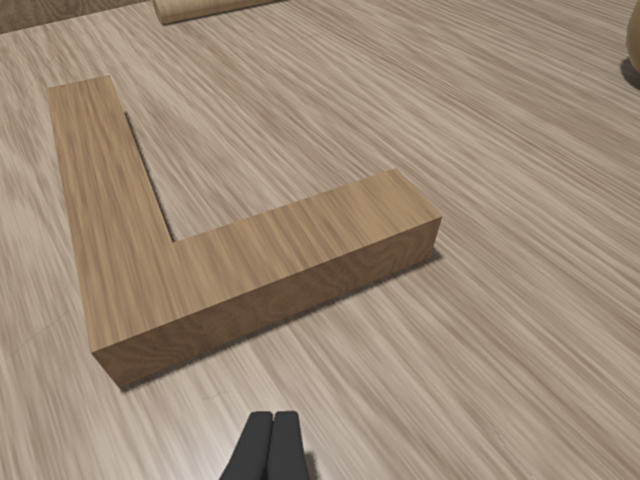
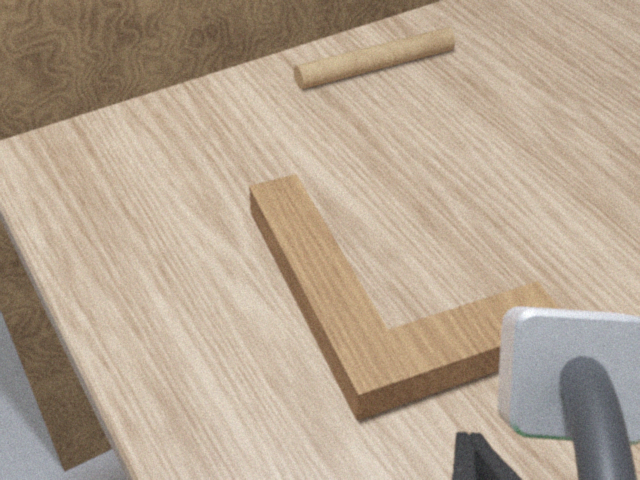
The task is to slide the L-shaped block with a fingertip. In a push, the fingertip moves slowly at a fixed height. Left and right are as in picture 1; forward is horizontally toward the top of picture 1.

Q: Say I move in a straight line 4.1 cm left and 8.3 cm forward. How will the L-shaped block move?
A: It slides along with almost no turn.

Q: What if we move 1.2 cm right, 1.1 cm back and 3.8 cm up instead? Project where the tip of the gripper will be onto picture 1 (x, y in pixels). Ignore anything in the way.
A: [324, 448]

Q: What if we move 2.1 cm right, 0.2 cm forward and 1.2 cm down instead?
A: [358, 457]

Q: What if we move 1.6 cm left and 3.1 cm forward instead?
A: [228, 336]

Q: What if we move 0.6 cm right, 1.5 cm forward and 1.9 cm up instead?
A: [300, 356]

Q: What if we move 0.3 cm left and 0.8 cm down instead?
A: [265, 460]

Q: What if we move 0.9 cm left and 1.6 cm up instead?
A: [226, 427]
